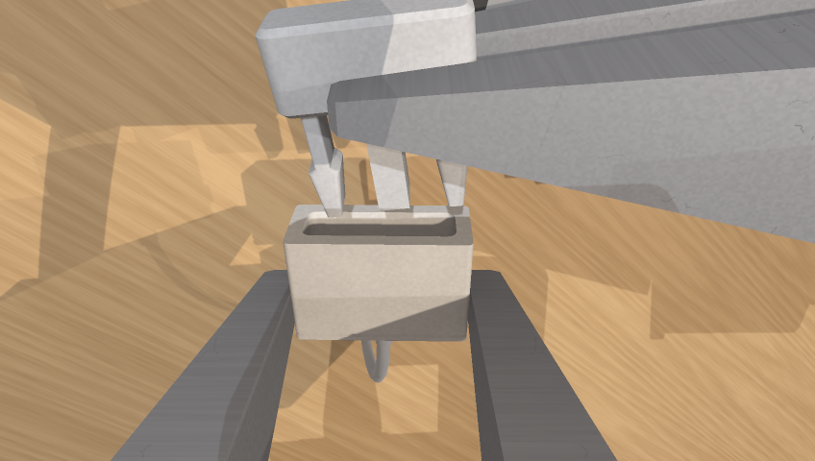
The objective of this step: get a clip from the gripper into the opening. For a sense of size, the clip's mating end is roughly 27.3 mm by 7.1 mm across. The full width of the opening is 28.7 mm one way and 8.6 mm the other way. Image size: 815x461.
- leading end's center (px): (395, 199)
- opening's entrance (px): (380, 223)
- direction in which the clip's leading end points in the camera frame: [0.12, 0.75, 0.65]
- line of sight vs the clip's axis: 53°
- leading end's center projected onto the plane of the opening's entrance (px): (395, 226)
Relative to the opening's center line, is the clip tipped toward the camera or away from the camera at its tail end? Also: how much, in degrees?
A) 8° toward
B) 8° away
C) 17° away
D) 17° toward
A
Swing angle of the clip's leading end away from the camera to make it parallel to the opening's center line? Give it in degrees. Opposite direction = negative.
-8
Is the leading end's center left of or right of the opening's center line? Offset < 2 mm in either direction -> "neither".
right
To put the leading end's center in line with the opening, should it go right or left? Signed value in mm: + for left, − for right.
3.0
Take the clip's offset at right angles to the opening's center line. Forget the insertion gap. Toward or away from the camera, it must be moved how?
Away from the camera
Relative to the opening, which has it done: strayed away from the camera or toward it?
toward
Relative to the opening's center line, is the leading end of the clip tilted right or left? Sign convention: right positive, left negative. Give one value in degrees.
7
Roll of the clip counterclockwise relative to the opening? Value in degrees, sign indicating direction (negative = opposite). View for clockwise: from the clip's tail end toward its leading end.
0
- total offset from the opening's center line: 3.2 mm
